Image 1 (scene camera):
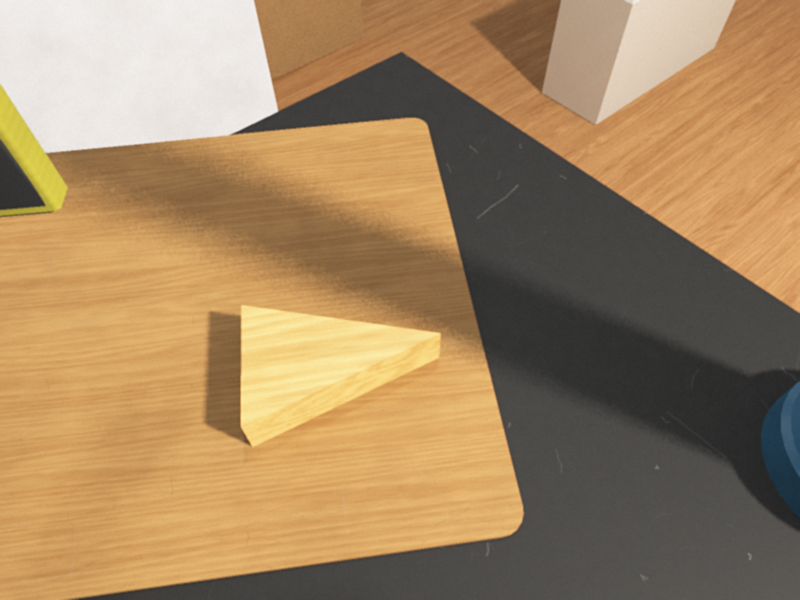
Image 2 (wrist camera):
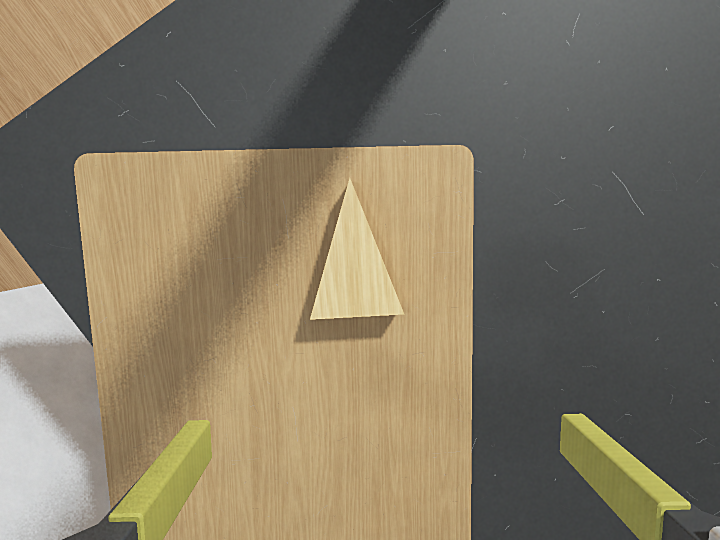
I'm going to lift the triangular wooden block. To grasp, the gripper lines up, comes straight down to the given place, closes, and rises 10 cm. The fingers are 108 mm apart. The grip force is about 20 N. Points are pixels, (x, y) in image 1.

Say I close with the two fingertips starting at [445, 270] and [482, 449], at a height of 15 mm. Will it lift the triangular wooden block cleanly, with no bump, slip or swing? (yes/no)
no
